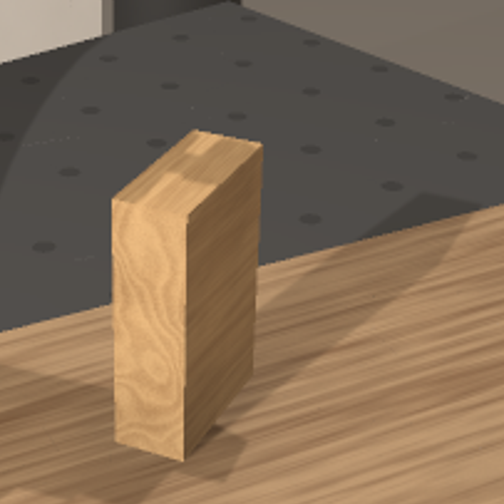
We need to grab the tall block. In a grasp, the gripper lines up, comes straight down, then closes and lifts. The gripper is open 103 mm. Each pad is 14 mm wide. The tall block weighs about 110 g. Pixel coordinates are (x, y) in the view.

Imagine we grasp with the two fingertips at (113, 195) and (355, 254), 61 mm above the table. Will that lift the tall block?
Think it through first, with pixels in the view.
Way in: clear.
The fingers overlap it by 39 mm from their tips.
Width at the pads: 25 mm
Once gripped, the pads press on it head-on.
Weight: about 110 g
Center of mass: (188, 295), 32 mm horizontally from the middle of where it's gripped
The pads can hold that.
Answer: Yes.
